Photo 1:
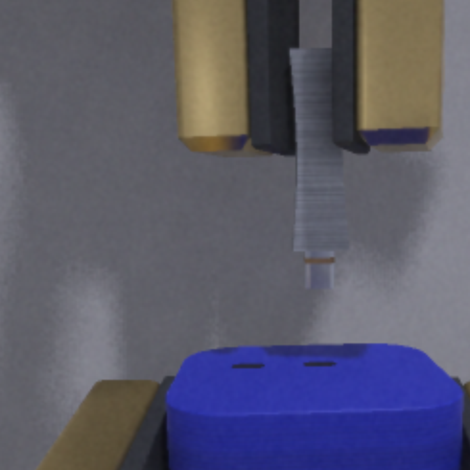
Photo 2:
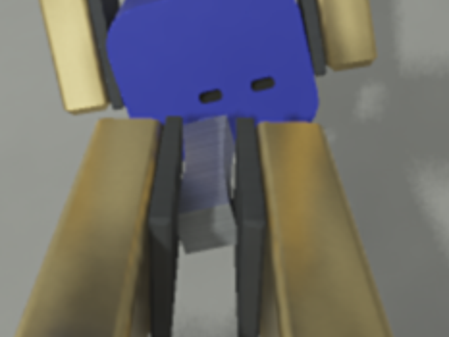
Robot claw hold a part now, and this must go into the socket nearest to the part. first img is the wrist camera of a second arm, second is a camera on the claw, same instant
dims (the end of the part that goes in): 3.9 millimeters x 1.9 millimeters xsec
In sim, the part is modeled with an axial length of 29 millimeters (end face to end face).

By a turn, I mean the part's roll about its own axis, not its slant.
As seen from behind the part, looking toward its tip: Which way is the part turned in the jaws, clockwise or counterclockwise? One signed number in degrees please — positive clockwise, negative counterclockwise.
-16.0
